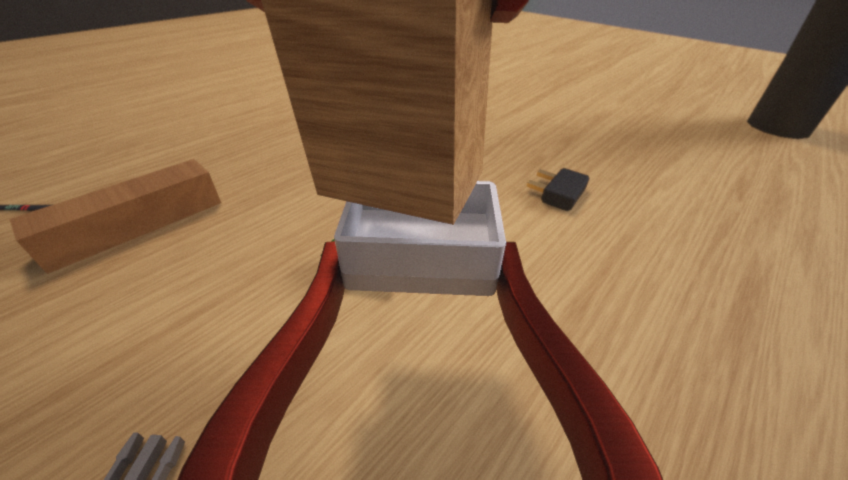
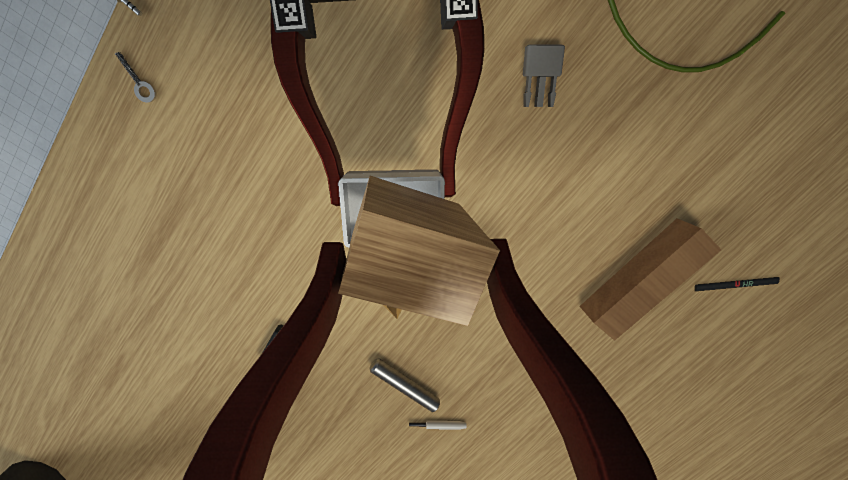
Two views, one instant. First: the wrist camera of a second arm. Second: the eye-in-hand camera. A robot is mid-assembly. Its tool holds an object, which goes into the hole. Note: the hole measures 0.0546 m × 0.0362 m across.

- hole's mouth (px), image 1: (421, 207)
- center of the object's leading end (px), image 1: (401, 183)
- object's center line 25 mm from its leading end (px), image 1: (394, 116)
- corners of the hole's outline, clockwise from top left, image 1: (359, 180), (489, 184), (499, 241), (340, 235)
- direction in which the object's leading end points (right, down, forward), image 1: [0.05, 0.74, 0.67]
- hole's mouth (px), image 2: (393, 213)
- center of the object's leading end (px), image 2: (406, 217)
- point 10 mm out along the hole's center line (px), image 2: (392, 217)
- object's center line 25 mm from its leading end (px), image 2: (409, 231)
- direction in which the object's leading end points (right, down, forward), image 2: [-0.10, -0.32, 0.94]
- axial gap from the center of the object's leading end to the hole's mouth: 10.4 mm
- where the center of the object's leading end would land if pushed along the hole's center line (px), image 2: (406, 212)
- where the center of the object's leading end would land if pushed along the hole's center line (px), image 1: (402, 207)
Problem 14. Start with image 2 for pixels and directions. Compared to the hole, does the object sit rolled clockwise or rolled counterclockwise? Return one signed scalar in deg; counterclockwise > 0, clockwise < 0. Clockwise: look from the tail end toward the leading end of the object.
-20
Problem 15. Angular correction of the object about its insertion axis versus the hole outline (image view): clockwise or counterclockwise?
counterclockwise
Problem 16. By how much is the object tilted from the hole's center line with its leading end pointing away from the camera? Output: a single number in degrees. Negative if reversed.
+1
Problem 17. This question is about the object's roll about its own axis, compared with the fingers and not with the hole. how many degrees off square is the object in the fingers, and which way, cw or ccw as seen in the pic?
20° cw
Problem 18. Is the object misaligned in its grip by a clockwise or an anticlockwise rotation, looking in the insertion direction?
Clockwise
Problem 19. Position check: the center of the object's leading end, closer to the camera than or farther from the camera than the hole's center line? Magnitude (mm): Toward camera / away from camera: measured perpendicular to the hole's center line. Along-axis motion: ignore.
0.4 mm closer
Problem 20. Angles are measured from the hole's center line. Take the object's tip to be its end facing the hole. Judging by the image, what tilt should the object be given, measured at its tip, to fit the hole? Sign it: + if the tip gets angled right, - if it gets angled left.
3°
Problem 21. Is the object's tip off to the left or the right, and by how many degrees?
The left, 3°
